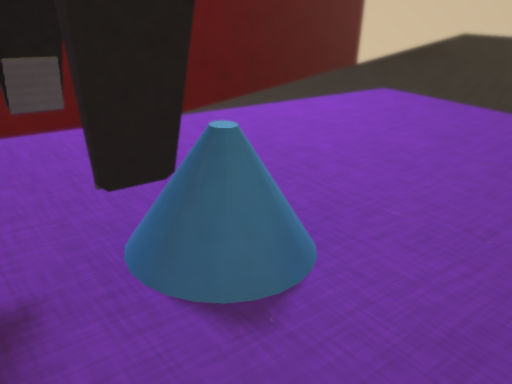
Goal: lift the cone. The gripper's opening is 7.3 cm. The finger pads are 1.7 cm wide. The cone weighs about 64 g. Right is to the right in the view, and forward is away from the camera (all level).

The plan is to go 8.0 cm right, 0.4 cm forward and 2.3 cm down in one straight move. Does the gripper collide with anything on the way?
Yes
